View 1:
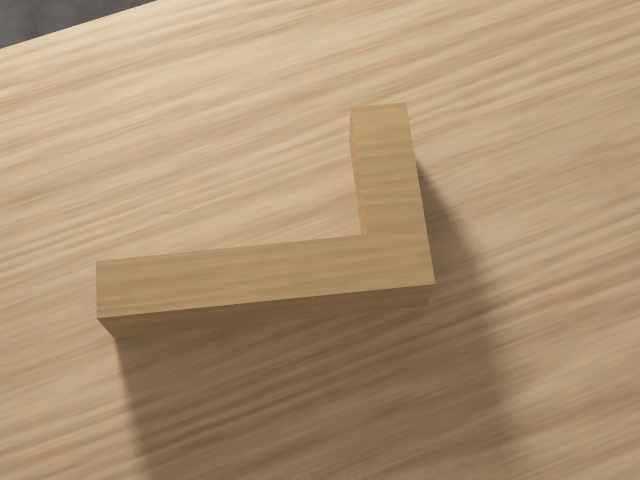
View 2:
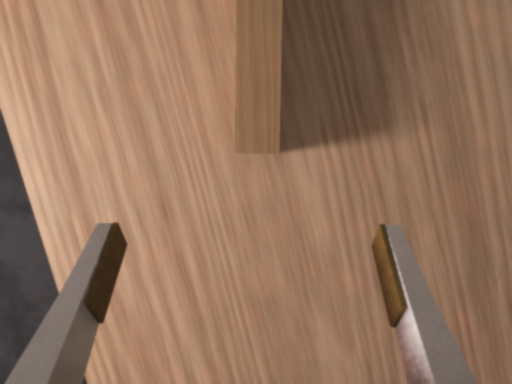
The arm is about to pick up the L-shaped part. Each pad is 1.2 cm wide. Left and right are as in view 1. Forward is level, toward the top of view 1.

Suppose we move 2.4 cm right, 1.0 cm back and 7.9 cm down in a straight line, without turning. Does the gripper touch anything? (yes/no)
no
